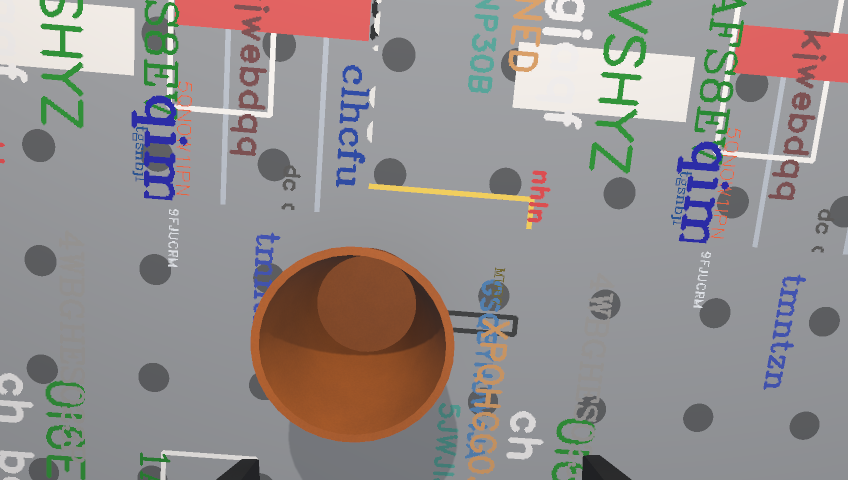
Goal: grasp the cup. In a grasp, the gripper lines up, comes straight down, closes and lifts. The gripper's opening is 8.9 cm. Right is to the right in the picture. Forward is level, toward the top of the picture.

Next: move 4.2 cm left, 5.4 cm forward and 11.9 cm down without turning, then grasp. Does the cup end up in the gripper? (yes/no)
no

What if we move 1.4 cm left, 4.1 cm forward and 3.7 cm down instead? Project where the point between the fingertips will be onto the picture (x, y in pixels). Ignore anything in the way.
[376, 294]

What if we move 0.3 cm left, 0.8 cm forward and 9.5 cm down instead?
[414, 335]

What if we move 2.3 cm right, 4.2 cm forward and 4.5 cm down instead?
[488, 285]

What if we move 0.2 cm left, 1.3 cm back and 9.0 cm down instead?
[414, 386]

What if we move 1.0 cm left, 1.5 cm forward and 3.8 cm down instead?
[390, 367]
